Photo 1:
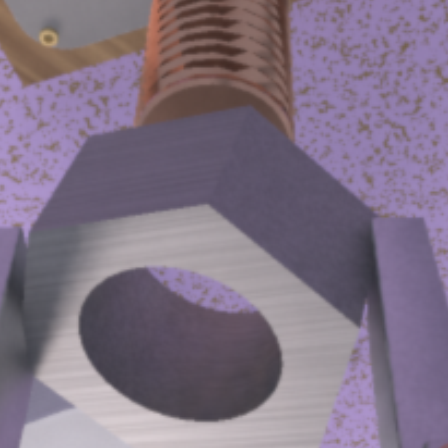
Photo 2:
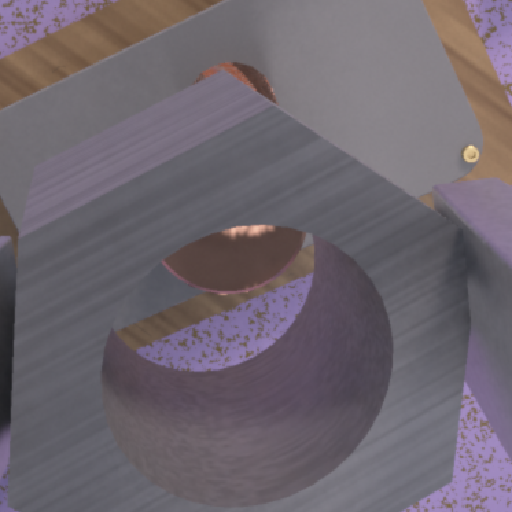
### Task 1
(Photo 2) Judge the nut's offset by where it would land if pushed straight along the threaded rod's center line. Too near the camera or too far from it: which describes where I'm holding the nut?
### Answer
Too near the camera.
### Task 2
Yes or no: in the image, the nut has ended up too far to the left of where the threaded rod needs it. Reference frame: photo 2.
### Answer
Yes
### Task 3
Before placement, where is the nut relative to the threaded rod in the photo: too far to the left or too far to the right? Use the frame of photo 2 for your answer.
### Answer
It's too far to the left.
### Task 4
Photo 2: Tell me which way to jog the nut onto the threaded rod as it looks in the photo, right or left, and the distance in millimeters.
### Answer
Right, 1.7 millimeters
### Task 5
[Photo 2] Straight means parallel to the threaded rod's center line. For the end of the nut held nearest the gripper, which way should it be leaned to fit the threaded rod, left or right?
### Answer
left
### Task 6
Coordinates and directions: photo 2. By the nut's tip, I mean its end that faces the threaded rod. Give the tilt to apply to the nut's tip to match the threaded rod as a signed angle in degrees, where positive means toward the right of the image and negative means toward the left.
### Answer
+13°
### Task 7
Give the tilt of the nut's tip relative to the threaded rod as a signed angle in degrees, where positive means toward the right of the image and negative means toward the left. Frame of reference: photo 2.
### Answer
-13°
